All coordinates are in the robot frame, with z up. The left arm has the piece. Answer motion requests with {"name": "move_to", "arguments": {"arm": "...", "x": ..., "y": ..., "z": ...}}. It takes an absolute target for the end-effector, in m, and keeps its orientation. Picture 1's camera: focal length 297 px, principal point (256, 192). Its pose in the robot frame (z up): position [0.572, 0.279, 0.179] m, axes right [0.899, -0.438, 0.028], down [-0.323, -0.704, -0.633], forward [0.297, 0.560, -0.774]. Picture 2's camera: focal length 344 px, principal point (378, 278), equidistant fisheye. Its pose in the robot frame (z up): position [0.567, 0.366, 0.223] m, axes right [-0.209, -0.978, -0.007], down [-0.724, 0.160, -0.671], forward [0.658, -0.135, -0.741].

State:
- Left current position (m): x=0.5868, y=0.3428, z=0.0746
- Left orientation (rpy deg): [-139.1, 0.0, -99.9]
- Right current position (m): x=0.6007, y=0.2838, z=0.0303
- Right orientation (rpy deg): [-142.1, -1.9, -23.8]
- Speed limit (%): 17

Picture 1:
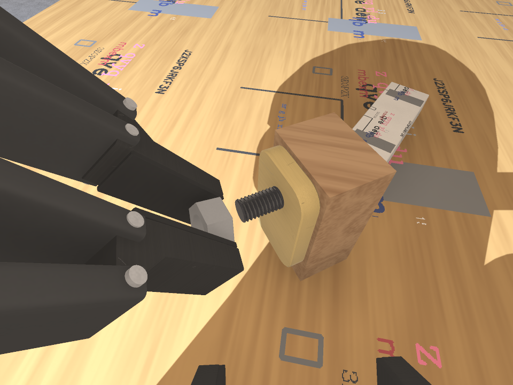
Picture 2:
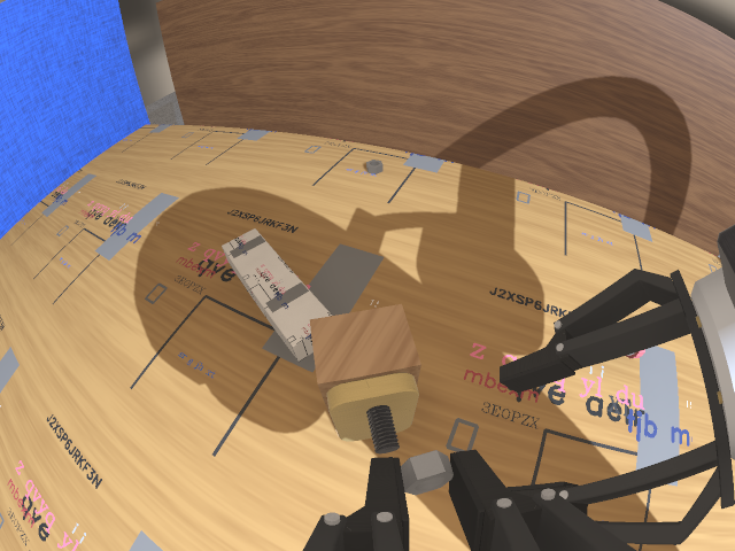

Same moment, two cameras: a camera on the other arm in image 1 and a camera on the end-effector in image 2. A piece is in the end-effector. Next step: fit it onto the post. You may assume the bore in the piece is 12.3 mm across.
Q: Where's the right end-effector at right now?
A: x=0.6007, y=0.2838, z=0.0303
